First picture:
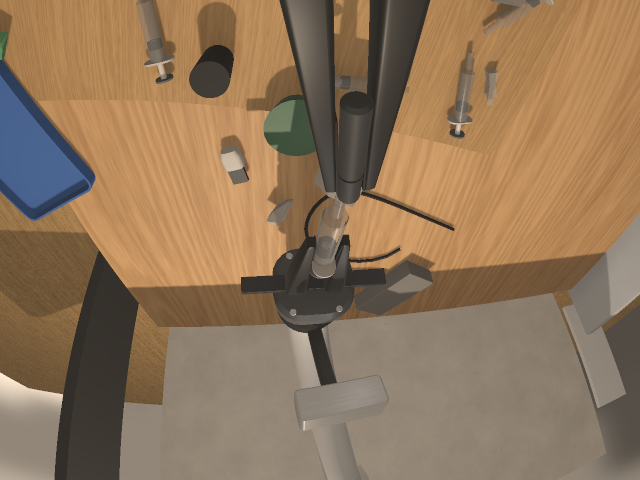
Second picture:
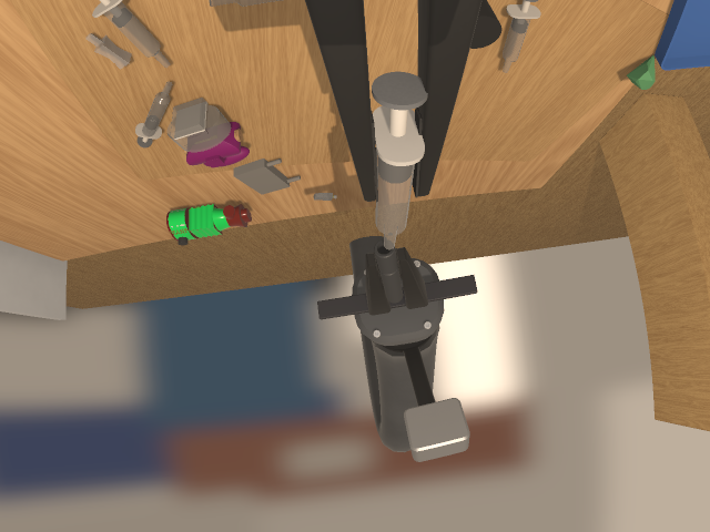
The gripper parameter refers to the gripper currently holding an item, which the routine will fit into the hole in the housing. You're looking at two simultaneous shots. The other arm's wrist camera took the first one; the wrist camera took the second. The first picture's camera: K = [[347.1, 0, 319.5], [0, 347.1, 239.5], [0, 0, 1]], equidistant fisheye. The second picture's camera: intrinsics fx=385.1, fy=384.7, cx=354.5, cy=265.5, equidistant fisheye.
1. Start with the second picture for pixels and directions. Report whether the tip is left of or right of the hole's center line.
Right

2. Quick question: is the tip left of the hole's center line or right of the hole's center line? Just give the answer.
Right

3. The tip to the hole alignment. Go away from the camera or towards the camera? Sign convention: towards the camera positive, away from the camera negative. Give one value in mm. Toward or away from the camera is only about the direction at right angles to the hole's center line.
0

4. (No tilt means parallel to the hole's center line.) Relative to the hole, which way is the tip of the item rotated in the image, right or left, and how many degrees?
Left, 8 degrees

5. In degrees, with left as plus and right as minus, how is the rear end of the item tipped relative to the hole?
-8°

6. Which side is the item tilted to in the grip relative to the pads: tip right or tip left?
Left

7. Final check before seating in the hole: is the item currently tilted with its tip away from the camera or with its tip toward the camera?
It is tilted with its tip 3° away from the camera.

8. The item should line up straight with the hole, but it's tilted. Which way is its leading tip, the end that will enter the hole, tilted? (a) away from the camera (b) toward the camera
a

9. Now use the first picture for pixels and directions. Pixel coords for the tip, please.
(342, 194)

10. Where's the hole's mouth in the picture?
(348, 194)

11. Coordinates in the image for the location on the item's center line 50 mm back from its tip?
(325, 247)

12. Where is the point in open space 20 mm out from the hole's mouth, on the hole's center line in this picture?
(346, 216)

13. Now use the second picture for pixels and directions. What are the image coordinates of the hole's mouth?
(384, 248)

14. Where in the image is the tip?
(389, 245)

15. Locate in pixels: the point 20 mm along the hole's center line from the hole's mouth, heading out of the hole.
(378, 220)

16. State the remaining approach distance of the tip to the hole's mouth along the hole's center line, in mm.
1 mm

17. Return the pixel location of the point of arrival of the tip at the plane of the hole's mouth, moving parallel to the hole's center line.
(389, 246)

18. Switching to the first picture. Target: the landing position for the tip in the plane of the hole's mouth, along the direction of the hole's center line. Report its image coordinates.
(342, 193)

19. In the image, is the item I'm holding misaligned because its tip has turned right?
Yes

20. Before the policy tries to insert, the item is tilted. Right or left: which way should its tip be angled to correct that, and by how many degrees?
Left, 7 degrees
